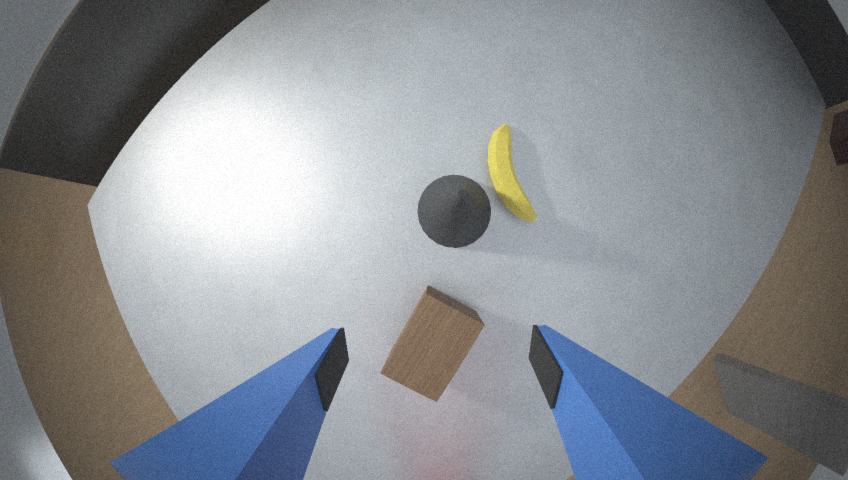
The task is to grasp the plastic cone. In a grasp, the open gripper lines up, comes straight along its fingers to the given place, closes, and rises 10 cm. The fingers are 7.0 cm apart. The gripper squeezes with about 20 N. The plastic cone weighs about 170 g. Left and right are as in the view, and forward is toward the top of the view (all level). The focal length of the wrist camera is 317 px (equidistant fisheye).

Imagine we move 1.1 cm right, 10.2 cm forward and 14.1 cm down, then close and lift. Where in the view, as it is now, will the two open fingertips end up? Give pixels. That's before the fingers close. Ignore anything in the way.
(409, 169) and (493, 168)

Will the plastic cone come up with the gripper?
No.
